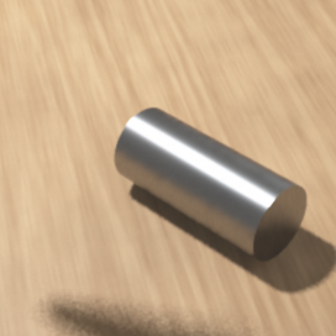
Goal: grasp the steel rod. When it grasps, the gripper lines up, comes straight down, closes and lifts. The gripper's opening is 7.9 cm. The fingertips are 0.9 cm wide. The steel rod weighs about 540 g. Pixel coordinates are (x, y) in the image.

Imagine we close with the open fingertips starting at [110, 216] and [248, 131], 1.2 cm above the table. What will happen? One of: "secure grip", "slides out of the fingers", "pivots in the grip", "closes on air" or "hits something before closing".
secure grip
